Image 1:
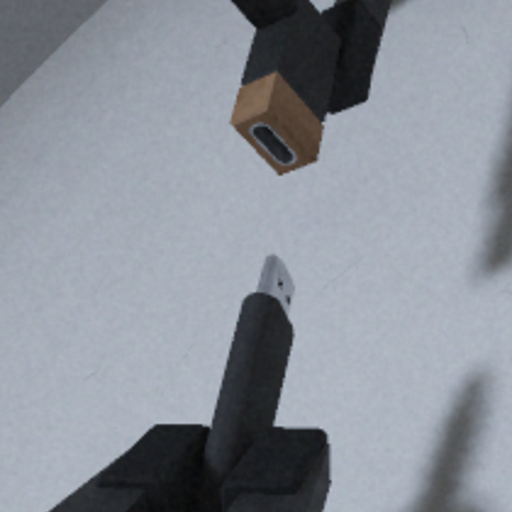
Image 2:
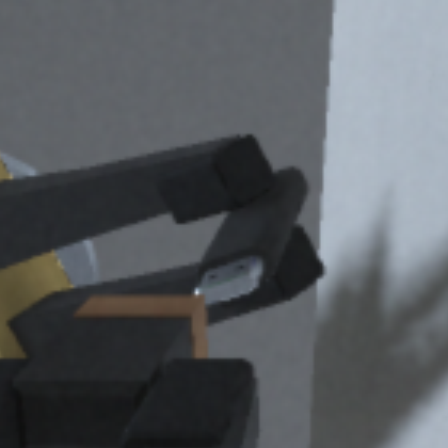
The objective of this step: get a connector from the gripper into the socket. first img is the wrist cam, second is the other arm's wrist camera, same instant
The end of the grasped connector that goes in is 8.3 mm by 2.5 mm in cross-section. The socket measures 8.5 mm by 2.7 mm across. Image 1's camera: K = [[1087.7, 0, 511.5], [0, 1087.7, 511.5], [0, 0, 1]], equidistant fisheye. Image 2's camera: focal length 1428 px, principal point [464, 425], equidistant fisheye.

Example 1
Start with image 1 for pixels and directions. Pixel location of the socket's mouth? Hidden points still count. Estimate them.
[273, 144]
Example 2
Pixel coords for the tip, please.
[280, 272]
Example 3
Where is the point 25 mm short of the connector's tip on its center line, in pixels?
[240, 435]
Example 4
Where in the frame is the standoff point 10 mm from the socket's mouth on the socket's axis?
[262, 194]
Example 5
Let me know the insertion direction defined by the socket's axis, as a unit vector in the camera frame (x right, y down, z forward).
[0.02, -0.90, 0.44]
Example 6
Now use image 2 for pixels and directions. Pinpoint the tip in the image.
[225, 290]
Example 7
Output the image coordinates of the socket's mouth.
[150, 325]
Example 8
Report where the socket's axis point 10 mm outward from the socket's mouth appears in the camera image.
[168, 300]
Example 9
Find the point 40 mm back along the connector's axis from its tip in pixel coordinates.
[271, 197]
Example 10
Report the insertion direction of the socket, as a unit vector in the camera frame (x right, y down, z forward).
[-0.01, 0.35, -0.94]
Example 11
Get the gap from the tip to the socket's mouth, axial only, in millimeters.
21 mm
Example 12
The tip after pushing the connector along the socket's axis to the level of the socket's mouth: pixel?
[193, 341]
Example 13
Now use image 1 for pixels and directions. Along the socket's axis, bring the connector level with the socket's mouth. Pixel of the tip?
[302, 159]
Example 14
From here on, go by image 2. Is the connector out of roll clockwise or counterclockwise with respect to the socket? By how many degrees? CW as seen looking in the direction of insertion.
clockwise, 19 deg
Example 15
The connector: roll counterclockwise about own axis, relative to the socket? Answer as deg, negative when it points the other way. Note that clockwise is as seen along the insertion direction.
-19
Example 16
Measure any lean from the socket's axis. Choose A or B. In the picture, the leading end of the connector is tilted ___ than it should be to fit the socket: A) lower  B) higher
A
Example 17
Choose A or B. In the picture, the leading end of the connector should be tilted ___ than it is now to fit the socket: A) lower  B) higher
B
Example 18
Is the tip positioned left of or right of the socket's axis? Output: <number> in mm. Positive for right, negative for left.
5
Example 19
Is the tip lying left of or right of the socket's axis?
right
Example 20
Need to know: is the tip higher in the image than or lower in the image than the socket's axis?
lower
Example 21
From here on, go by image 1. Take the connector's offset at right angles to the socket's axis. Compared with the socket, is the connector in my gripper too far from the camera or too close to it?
It's too far from the camera.
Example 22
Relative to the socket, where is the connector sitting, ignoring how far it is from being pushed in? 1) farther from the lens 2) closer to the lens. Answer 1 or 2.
1
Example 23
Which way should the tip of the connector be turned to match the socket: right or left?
Left
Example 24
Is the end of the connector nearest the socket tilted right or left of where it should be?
right
